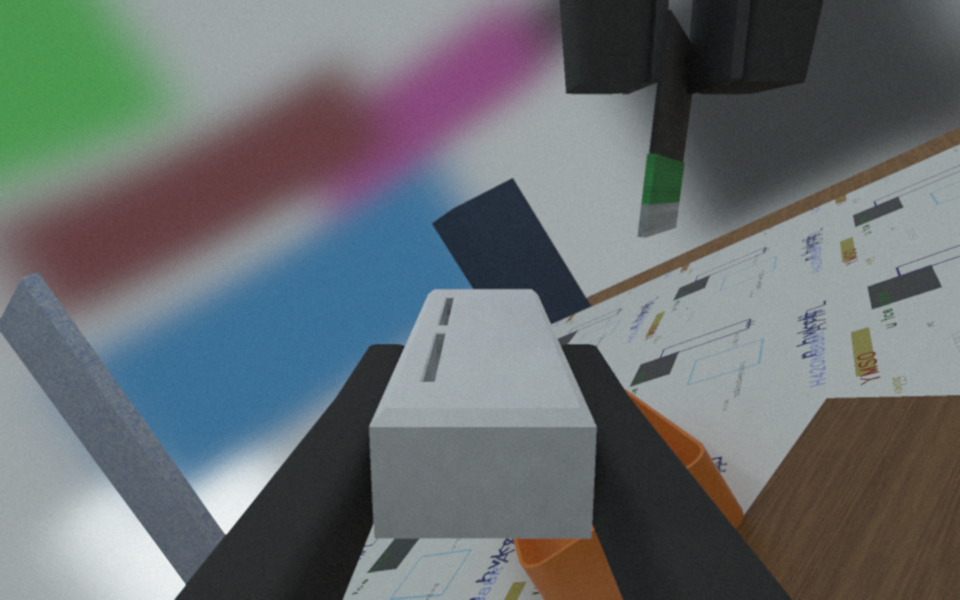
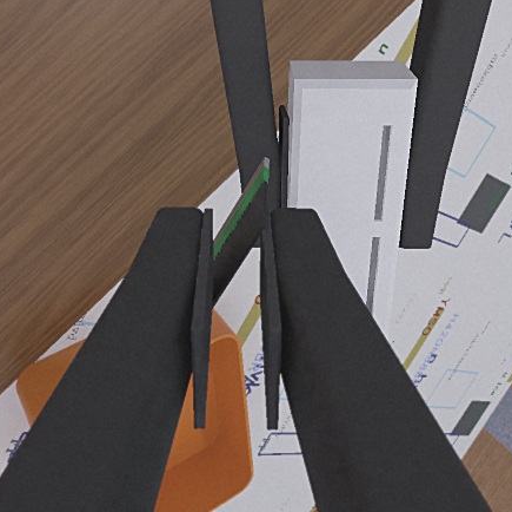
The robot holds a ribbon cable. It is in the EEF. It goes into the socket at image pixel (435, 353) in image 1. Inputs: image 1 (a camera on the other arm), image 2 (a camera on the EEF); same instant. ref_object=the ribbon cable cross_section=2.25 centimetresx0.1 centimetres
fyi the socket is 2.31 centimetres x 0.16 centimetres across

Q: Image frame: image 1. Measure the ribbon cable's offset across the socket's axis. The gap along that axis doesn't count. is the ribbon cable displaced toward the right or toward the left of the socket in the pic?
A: toward the right
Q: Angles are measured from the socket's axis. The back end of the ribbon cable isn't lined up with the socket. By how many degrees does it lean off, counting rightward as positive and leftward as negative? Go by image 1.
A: +3°
